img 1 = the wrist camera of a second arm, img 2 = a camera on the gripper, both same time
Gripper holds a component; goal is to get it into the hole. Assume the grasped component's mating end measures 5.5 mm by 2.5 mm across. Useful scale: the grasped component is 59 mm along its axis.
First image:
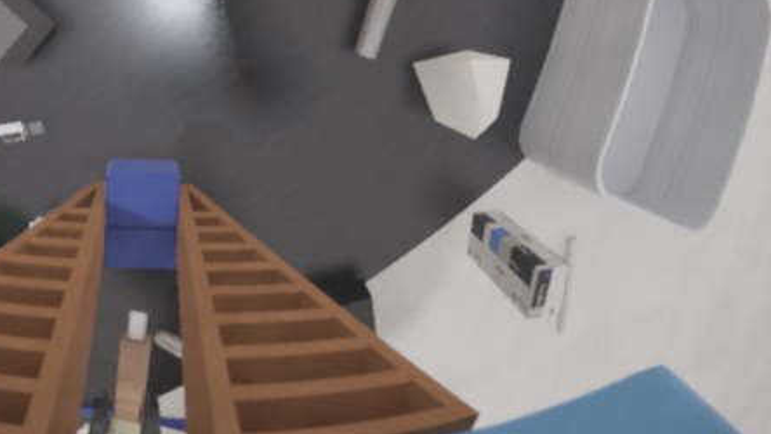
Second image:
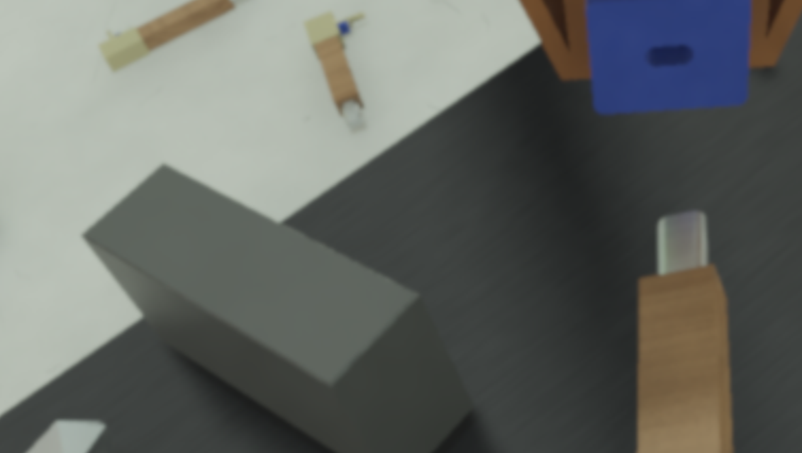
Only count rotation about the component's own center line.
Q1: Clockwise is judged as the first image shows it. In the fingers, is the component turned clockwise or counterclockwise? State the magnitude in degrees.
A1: Clockwise, 19°
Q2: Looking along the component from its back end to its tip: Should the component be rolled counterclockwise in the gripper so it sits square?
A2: No
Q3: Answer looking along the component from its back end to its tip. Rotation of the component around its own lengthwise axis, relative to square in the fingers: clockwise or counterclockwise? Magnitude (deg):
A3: Counterclockwise, 19°
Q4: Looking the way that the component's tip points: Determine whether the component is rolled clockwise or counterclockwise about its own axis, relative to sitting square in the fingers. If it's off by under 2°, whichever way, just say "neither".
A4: Counterclockwise
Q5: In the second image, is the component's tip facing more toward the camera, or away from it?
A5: Away
